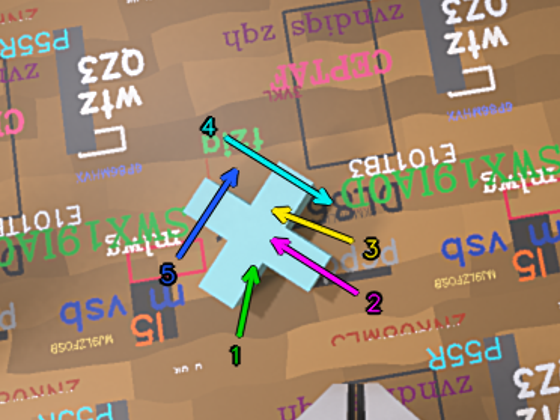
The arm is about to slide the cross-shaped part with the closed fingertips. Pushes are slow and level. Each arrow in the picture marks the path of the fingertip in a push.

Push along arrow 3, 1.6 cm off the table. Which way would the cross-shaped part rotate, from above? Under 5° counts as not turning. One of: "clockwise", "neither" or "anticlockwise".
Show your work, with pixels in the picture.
The push goes from (351, 240) to (275, 210).
In the picture, it goes mostly left.
The center of mass is at (260, 234).
The push's line passes above the center of mass.
Pushing left, above the center of mass, turns it counterclockwise.
Answer: anticlockwise
